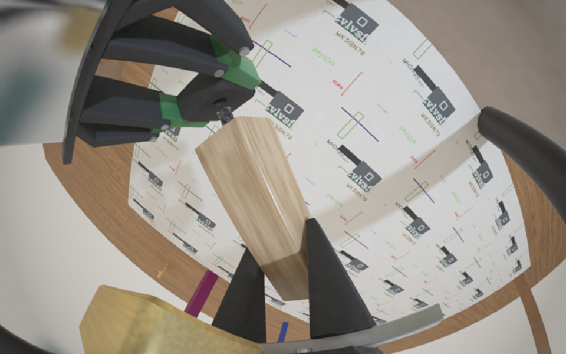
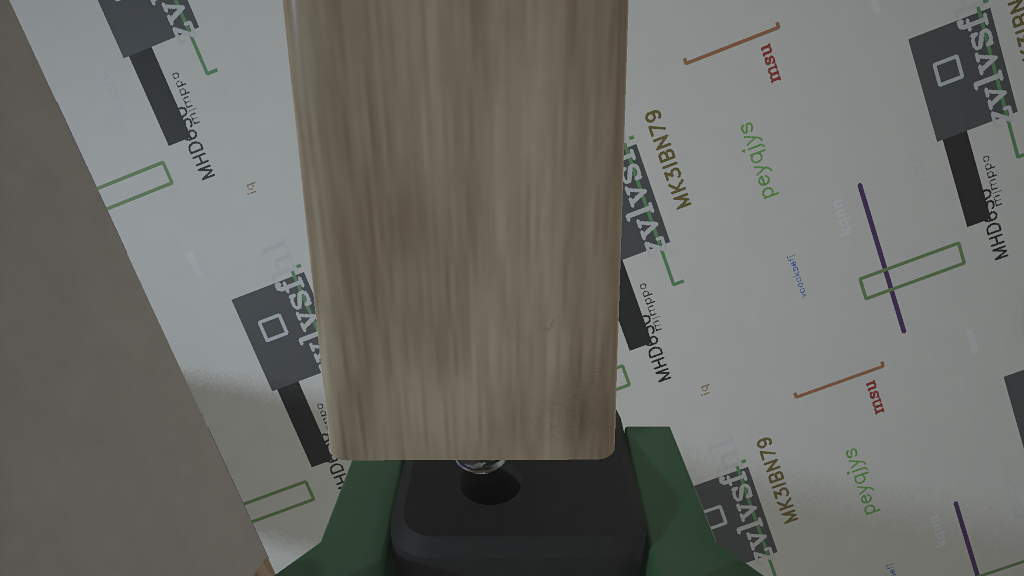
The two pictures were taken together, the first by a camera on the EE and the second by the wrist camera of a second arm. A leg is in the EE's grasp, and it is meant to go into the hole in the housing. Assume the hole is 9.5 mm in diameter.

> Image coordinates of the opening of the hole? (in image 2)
(490,481)
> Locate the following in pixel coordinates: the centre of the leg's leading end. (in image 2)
(481,456)
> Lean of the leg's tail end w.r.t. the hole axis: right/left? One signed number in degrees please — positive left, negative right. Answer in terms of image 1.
0
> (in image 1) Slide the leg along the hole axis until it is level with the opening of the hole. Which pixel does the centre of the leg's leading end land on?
(219,101)
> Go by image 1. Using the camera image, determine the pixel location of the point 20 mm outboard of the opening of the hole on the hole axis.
(233,133)
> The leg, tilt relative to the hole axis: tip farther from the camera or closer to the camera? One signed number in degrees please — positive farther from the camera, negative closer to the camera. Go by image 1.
0
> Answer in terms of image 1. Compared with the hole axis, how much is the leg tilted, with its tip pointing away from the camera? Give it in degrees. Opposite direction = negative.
0
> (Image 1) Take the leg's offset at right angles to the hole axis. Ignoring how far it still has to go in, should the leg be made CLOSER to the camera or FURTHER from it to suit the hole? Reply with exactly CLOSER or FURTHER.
FURTHER
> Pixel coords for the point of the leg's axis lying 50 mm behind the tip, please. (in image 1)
(262,195)
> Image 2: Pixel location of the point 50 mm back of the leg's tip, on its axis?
(469,102)
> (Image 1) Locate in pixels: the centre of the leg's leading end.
(223,110)
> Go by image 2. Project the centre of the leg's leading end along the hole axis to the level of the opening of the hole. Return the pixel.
(482,487)
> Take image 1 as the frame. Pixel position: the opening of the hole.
(219,102)
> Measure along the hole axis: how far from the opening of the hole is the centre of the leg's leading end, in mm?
6.0 mm
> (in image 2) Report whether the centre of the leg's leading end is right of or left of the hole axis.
Left
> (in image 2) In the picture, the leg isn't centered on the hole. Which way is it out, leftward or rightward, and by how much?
Leftward, 1.3 mm
